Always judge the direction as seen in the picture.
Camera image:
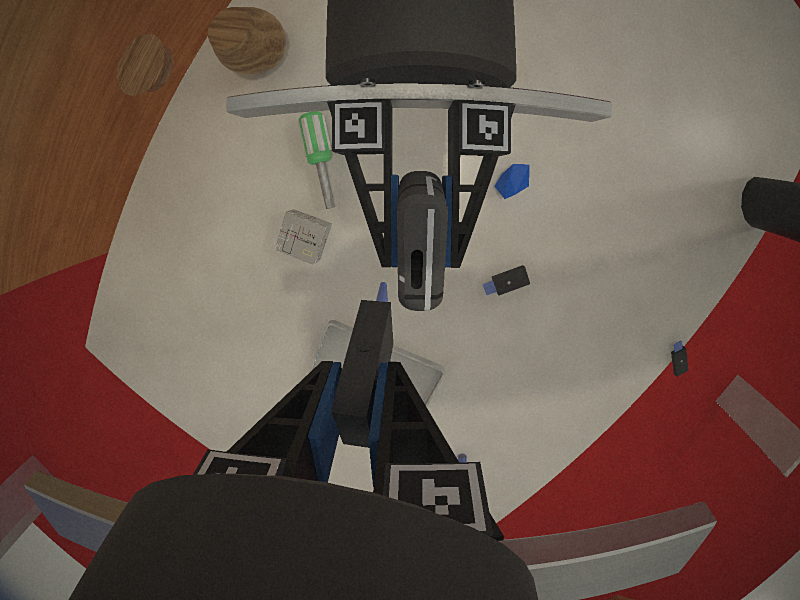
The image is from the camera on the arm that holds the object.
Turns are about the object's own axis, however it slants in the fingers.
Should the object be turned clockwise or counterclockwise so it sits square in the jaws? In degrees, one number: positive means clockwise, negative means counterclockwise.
0
